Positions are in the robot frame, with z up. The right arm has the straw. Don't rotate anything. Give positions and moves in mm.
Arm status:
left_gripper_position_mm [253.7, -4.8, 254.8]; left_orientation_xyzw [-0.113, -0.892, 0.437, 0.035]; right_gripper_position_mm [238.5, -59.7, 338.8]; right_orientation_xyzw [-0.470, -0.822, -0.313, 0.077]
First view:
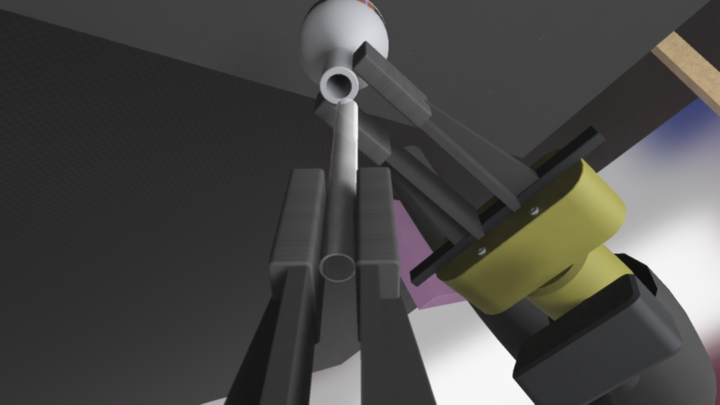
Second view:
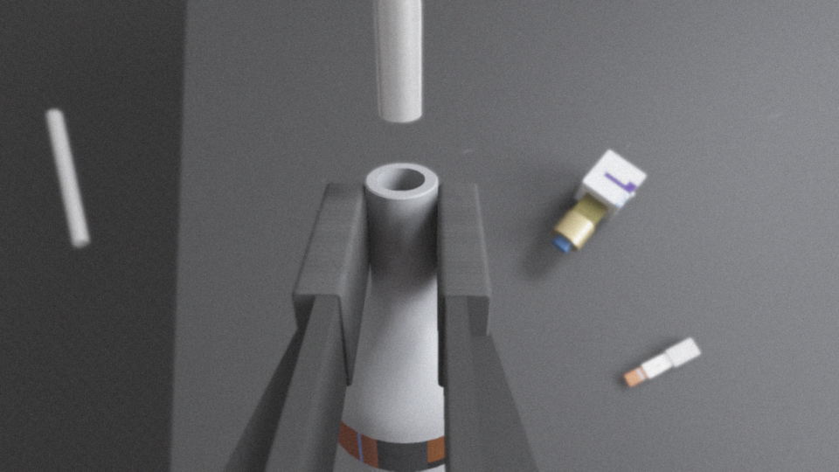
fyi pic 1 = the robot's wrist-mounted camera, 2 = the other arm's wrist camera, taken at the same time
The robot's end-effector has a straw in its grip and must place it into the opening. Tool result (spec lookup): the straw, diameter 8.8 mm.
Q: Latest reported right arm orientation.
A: [-0.470, -0.822, -0.313, 0.077]
